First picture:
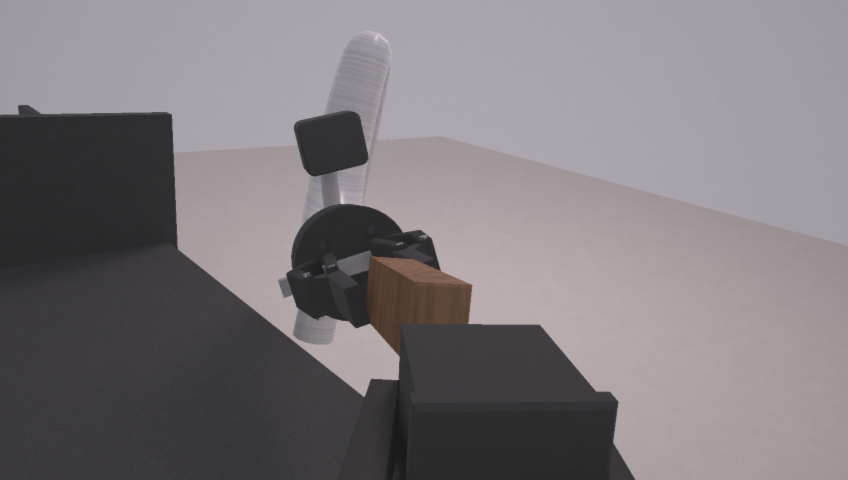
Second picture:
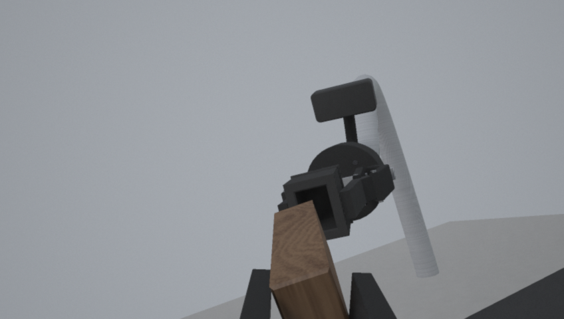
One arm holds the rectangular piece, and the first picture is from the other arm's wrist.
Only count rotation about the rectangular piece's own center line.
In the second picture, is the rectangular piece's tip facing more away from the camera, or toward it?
Away
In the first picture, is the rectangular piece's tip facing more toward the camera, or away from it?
Toward
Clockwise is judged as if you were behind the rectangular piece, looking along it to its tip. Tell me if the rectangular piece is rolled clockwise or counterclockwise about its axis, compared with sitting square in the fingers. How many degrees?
Counterclockwise, 22 degrees
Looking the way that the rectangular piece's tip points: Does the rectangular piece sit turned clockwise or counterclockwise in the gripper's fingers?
Counterclockwise
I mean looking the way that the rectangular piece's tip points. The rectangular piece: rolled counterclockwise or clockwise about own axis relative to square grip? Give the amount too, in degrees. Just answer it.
Counterclockwise, 22 degrees
